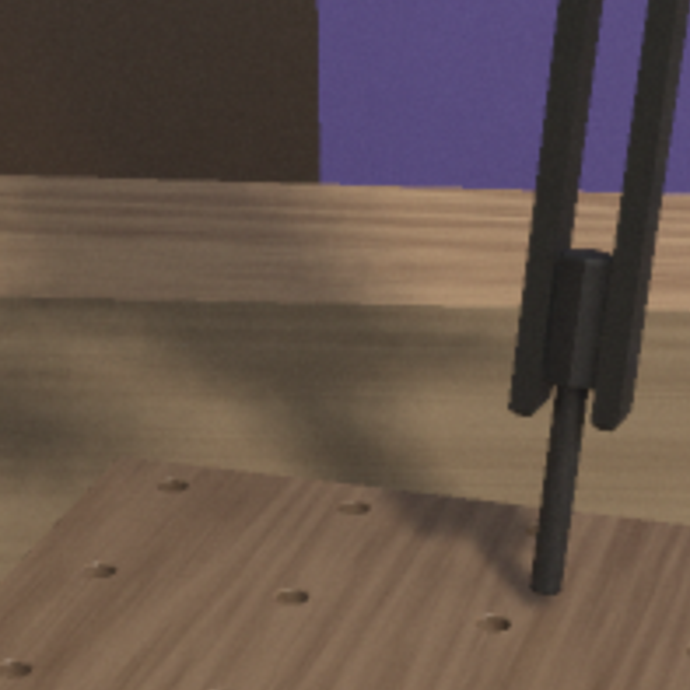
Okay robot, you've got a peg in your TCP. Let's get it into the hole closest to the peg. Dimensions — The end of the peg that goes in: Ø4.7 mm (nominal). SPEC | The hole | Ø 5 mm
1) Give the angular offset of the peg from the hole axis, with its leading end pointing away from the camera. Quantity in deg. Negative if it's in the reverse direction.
-7.8
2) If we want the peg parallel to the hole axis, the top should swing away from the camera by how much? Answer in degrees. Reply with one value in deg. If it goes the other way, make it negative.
-7.8
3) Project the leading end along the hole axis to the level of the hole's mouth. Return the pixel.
(544, 606)
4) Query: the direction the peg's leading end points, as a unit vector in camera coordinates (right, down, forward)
[-0.10, 0.92, 0.39]
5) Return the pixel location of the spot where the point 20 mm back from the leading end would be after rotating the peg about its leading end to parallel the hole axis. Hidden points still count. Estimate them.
(550, 464)
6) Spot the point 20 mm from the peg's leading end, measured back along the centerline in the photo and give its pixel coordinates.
(562, 458)
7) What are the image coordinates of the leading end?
(545, 590)
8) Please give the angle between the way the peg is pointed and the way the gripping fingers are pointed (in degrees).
0.0
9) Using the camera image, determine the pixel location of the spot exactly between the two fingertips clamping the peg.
(569, 416)
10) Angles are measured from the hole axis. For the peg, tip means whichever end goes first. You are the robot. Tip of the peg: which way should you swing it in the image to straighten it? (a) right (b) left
a
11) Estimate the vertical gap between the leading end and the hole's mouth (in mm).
2.6
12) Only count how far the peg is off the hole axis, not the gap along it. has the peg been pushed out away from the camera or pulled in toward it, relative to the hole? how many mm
pushed out away from the camera, 5.7 mm
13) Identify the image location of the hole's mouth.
(493, 622)
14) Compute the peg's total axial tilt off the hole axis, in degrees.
9.4
